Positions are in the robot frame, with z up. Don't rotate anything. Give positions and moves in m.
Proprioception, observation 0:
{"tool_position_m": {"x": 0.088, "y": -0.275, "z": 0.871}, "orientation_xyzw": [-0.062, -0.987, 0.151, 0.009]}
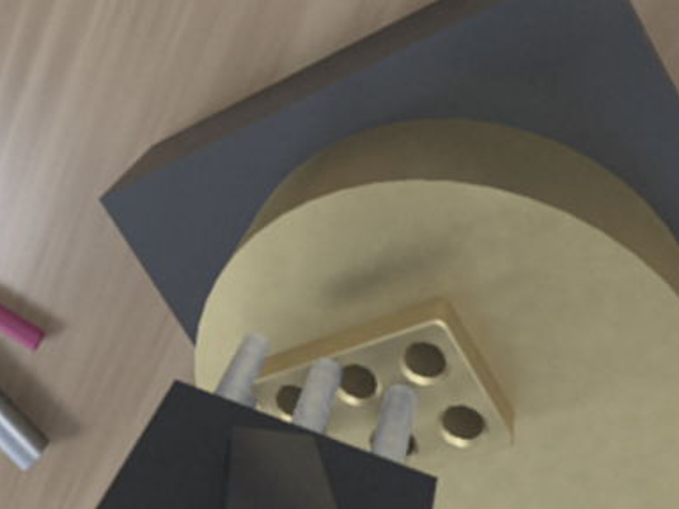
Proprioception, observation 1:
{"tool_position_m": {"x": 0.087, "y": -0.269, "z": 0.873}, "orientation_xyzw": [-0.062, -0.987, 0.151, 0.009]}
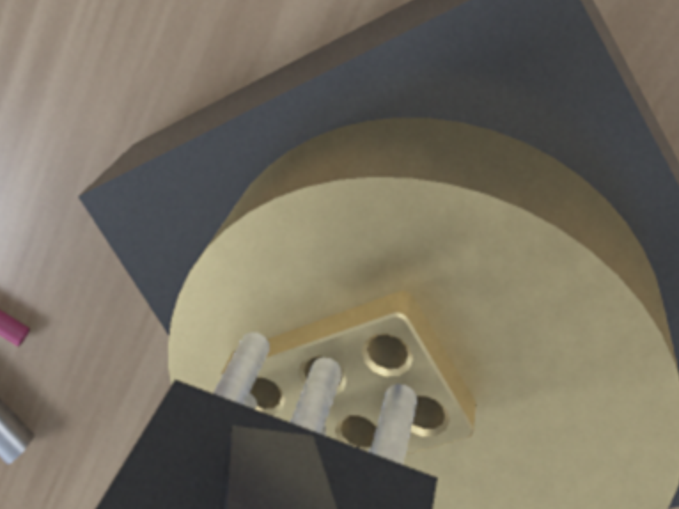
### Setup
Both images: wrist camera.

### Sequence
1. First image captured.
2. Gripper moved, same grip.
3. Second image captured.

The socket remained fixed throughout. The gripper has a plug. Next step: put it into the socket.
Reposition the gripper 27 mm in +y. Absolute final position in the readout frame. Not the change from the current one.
{"x": 0.087, "y": -0.242, "z": 0.873}

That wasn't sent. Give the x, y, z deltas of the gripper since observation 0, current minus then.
{"x": -0.001, "y": 0.006, "z": 0.002}

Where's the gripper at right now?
{"x": 0.087, "y": -0.269, "z": 0.873}
